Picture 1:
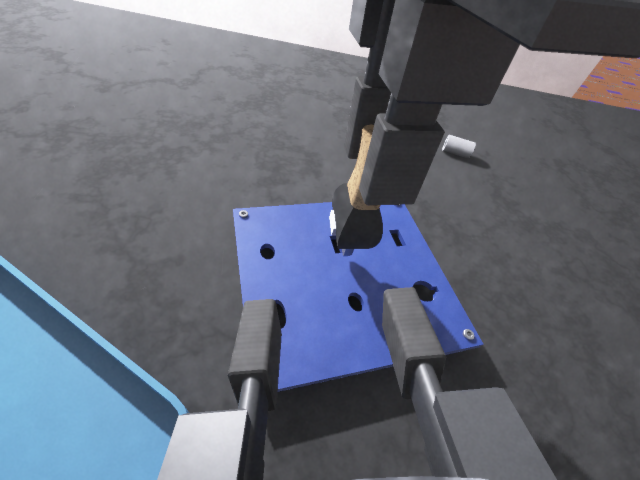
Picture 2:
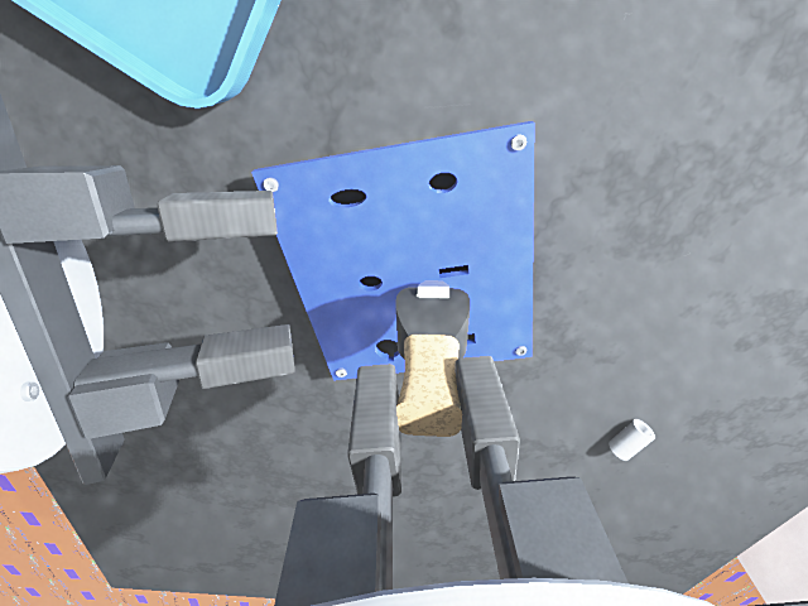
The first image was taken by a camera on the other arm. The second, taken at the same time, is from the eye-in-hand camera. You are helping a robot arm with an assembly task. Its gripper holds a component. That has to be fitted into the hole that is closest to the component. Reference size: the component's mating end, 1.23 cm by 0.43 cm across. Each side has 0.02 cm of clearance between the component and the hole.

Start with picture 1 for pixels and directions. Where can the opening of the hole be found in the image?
(336, 244)
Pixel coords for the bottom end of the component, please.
(344, 250)
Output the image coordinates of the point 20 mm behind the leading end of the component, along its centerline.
(352, 227)
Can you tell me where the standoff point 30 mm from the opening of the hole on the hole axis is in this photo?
(347, 205)
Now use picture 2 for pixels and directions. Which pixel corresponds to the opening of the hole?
(453, 271)
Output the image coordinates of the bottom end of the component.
(434, 282)
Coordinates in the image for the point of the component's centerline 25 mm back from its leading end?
(432, 318)
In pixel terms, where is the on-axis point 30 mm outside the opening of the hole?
(461, 313)
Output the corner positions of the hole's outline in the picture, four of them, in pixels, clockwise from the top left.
(438, 269), (468, 264), (469, 274), (439, 278)
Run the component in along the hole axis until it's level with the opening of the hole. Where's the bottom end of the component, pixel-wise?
(433, 276)
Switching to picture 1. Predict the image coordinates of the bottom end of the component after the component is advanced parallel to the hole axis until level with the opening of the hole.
(342, 256)
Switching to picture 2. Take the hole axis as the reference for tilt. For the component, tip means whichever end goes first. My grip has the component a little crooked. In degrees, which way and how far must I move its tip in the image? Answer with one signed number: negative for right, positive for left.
4°
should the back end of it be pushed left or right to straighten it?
right
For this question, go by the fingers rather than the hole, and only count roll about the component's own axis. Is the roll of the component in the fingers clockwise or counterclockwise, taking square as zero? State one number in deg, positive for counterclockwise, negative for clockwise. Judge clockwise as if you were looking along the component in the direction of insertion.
-3
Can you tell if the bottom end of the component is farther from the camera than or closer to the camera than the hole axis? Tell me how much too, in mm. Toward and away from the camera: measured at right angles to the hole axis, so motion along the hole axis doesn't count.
1.1 mm farther
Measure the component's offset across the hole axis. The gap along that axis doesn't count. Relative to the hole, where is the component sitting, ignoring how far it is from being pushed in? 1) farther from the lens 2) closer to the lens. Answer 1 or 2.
1
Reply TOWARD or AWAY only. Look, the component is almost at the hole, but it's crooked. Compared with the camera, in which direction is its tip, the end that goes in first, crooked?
AWAY
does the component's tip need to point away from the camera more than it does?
no
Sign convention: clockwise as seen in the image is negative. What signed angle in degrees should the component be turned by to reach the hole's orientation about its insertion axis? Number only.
9
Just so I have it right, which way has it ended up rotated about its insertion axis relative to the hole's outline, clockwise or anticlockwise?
Clockwise
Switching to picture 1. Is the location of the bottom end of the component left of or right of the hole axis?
right
